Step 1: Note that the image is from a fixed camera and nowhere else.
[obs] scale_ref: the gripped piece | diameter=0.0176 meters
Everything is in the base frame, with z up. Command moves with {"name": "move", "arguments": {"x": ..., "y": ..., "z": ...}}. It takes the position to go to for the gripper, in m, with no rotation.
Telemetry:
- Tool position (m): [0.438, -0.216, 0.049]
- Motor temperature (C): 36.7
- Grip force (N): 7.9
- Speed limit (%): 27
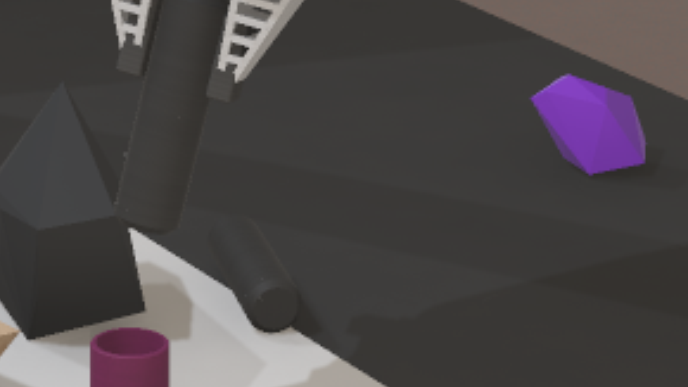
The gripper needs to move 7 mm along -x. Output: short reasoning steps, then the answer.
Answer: Now at [0.438, -0.216, 0.049]
Move by [-0.007, 0.000, 0.000]
x: 0.438 - 0.007 = 0.431
y: -0.216 + 0.000 = -0.216
z: 0.049 + 0.000 = 0.049
Final answer: {"name": "move", "arguments": {"x": 0.431, "y": -0.216, "z": 0.049}}

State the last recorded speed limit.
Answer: 27%
